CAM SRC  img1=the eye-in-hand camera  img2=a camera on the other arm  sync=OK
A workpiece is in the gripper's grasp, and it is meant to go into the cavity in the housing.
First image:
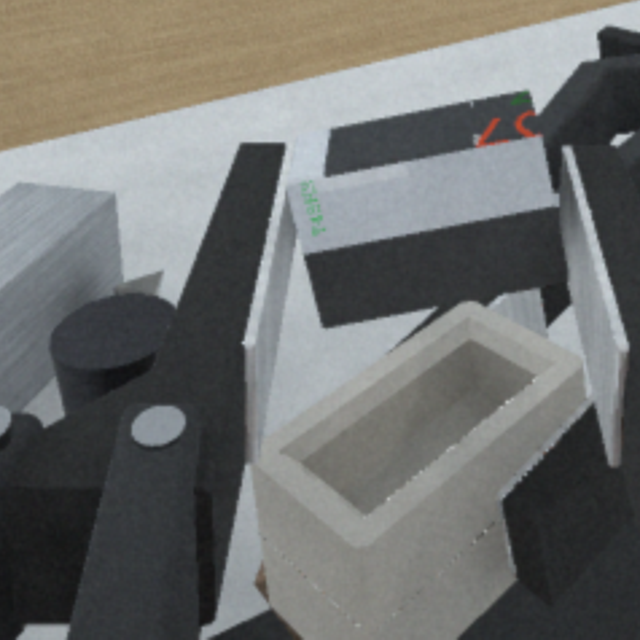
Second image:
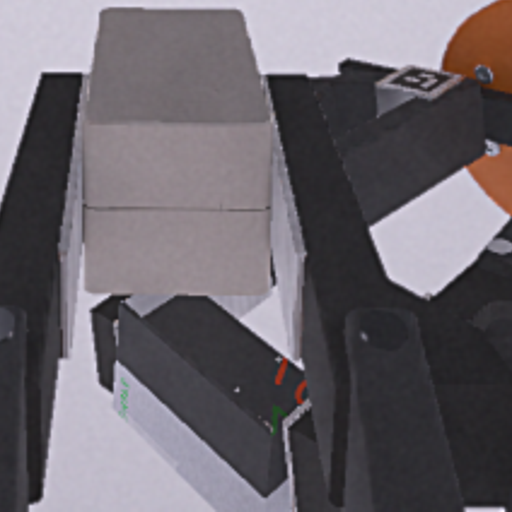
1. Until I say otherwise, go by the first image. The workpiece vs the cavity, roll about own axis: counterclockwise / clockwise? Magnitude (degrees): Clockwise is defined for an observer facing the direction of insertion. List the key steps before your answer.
Across its leading end, its midline runs from (330, 300) to (560, 256)
Matched to the cavity, that would run from (357, 348) to (521, 217)
So it's rolled about 43° clockwise
Answer: clockwise, 43°
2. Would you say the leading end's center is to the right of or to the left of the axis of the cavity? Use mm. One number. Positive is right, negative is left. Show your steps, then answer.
Leading end at (445, 278), cavity at (422, 405)
Gap along the axis ≈ 23.1 mm
Pushed straight in, it lands at (460, 427)
Its miss has a component of 35.4 px right
Scale that way ≈ 7.02 px/mm
Offset = 35.4 / 7.02 = 5.0 mm
Answer: 5.0
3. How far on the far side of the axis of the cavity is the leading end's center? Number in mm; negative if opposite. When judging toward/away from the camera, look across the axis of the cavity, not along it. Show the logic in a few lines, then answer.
The first image: leading end at (445, 278), cavity at (422, 405)
The second image: leading end at (218, 341), cavity at (172, 203)
Let g be the gap along the axis, d the offset away from the first image's camera, and s the offset to the right in the first image
s ≈ 5.0 mm
In the first image it looks 14.8 mm out along the axis: 0.79 g + 0.61 d - 0.01 s = 14.8
In the second image it looks 7.4 mm across the axis (right is positive): -0.74 d + 0.67 s = 7.4
Solving: g = 23.0 mm, d = -5.5 mm
Answer: -5.5
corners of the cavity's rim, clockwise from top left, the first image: (298, 449), (469, 327), (537, 364), (364, 502)
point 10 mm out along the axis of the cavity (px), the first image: (415, 343)
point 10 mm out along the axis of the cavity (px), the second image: (172, 263)
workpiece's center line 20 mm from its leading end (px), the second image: (209, 445)
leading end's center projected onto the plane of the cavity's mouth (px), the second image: (220, 204)
